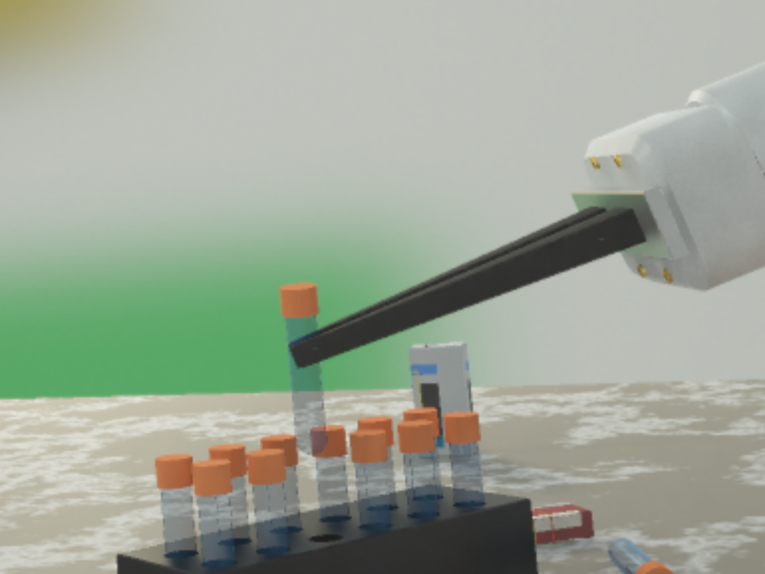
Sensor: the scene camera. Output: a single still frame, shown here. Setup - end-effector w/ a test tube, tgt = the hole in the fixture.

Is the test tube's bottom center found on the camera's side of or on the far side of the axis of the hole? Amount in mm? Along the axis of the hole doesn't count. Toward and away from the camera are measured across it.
Hard to tell from this view: somewhere between 4 mm to the camera's side and 10 mm to the far side. I'd look again from closer, or from another side.
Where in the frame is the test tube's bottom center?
[312, 454]
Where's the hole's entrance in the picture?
[325, 538]
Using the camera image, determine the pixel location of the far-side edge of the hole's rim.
[325, 534]
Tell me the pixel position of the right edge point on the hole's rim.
[343, 536]
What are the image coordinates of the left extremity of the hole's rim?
[308, 539]
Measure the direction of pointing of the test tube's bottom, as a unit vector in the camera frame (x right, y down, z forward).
[0.09, 1.00, 0.01]
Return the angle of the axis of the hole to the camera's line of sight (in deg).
78
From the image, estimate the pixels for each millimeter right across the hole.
2.8
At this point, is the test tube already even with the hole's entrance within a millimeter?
no
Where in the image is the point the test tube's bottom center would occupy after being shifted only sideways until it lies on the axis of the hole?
[318, 453]
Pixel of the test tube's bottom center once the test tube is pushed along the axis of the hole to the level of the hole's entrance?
[320, 538]
